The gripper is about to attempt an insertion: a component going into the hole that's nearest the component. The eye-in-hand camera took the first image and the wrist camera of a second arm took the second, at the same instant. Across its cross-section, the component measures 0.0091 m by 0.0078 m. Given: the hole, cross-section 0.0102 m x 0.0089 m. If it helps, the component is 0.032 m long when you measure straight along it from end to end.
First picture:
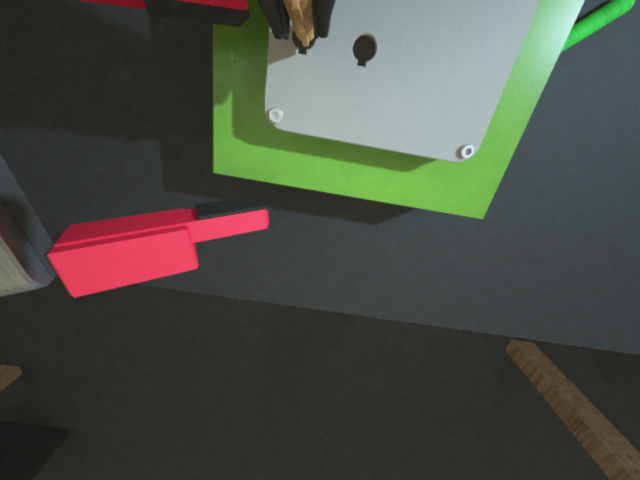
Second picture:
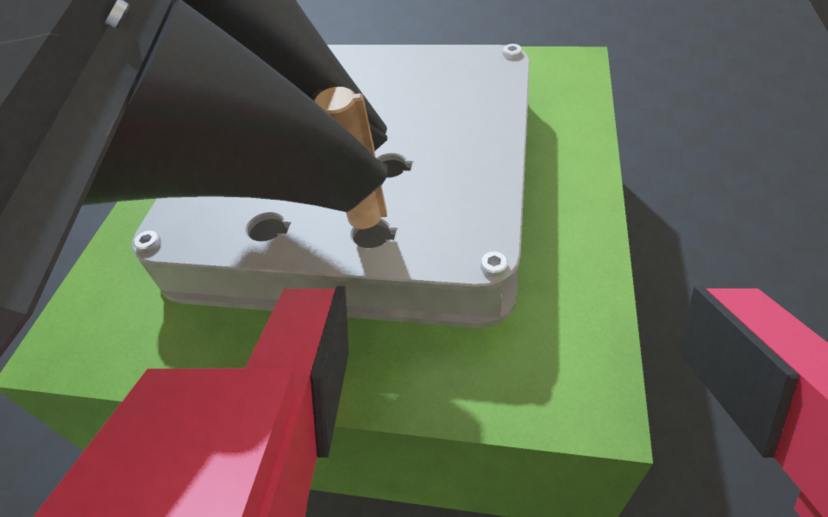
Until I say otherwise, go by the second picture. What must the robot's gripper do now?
Turn the component 11° clockwise, as seen from its tail end. Shift the component 0.6 mm right and 1.3 mm towards the camera. Then slide it straight in.
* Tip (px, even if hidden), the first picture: [305, 29]
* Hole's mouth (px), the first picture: [303, 35]
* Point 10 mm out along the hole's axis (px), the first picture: [301, 26]
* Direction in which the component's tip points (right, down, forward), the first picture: [0.04, -0.40, 0.92]
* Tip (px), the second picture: [364, 217]
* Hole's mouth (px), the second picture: [371, 232]
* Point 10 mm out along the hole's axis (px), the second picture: [364, 201]
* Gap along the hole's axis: 4.0 mm
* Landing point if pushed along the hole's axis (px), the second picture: [367, 229]
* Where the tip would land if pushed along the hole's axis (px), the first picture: [306, 32]
